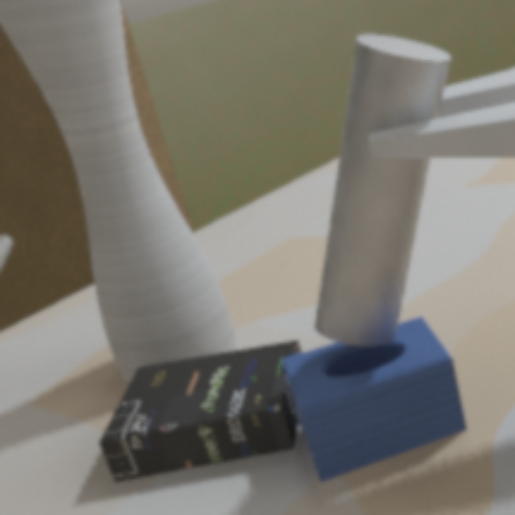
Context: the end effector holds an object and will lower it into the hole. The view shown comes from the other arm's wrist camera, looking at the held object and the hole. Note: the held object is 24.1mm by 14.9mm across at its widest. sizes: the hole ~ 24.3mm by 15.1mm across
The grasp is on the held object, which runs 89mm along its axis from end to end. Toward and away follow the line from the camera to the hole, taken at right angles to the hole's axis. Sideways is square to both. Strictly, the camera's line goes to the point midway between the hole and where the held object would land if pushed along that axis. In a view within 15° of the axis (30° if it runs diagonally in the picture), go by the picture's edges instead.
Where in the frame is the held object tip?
(355, 331)
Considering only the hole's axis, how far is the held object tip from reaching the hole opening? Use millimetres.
6.0 mm
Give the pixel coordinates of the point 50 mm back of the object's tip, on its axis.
(381, 183)
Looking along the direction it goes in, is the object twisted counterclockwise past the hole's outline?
No.
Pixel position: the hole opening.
(364, 358)
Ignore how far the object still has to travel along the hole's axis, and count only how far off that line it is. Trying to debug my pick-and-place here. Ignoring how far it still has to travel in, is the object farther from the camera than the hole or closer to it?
Farther
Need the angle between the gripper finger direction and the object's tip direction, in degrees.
71°
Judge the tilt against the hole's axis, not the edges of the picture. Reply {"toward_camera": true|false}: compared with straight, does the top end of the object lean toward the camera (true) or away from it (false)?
{"toward_camera": true}
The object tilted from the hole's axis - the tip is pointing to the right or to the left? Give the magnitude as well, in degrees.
left, 19°
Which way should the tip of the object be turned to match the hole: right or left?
Right
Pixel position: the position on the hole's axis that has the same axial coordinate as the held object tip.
(359, 341)
